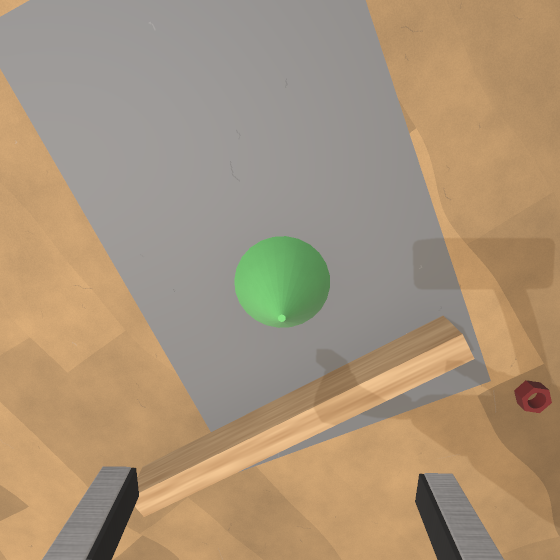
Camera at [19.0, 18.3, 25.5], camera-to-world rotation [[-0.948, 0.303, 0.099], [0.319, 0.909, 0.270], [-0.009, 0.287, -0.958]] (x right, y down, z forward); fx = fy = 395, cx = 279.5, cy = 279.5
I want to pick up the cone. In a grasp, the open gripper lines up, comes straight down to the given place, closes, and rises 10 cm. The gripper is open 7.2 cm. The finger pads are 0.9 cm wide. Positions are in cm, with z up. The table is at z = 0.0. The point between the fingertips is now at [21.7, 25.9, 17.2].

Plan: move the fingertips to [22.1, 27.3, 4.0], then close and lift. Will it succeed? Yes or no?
No

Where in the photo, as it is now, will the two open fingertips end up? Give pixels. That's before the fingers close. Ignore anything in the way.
[220, 327] and [342, 330]

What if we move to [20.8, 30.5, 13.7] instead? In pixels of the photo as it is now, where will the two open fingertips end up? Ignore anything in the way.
[243, 497] and [437, 501]

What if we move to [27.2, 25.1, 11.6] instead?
[54, 393] and [232, 396]

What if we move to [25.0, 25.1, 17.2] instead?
[10, 491] and [285, 496]

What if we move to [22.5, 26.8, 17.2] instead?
[124, 516] and [394, 521]

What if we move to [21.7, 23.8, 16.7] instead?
[112, 403] and [391, 408]

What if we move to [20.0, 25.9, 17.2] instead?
[199, 464] and [483, 470]

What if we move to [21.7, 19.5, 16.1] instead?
[45, 243] and [342, 249]

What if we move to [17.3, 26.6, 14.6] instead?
[303, 400] and [531, 404]
